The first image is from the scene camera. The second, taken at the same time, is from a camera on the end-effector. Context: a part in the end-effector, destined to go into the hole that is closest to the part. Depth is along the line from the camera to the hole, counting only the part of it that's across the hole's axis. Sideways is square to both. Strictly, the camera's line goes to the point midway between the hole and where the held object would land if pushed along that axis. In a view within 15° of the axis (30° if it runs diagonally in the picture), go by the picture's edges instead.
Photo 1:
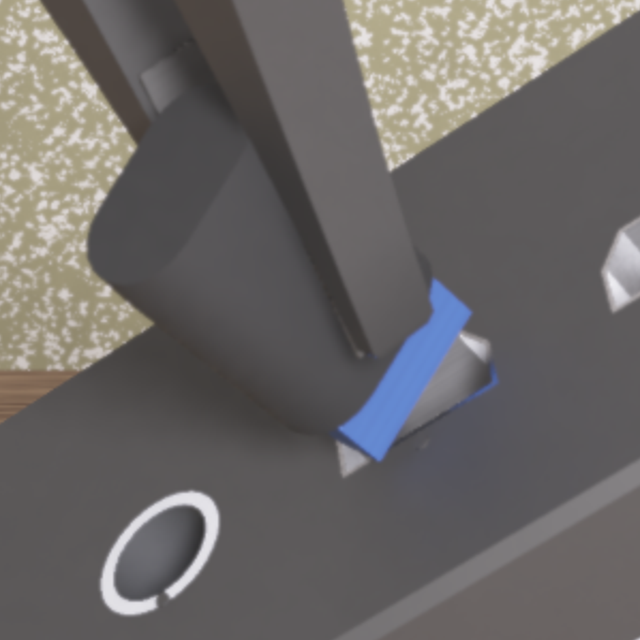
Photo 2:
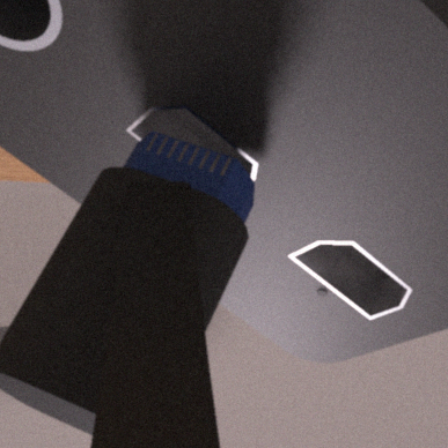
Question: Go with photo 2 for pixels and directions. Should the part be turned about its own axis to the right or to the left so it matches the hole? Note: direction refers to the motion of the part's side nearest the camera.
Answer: Right

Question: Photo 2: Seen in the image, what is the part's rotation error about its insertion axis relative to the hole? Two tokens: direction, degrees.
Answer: anticlockwise 37

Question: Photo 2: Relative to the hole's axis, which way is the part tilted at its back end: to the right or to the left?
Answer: Left

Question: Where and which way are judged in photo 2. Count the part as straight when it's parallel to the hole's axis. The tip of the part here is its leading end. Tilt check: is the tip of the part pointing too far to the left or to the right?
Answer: right

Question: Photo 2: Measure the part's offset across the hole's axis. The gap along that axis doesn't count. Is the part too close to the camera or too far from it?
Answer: Too close

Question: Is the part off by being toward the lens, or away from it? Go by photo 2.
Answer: Toward the lens, 0.9 mm.

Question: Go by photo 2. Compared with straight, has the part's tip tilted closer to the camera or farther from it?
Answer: Closer to the camera.

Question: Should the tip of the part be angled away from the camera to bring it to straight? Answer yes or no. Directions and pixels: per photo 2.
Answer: yes
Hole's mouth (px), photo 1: (413, 396)
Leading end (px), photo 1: (394, 373)
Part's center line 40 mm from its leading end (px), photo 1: (197, 207)
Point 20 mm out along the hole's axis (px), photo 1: (314, 294)
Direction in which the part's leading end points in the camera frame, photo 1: [0.54, 0.42, 0.72]
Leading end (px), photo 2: (195, 164)
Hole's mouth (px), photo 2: (198, 152)
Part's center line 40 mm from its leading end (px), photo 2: (82, 379)
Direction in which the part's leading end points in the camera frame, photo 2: [0.42, -0.82, 0.40]
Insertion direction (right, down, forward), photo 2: [0.31, -0.77, 0.56]
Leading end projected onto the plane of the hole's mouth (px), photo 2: (201, 150)
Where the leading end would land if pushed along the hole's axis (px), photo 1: (411, 391)

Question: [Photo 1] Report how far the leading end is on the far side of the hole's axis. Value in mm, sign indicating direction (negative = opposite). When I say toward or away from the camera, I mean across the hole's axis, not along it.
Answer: 0.9

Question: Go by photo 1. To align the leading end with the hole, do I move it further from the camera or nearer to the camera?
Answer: Nearer
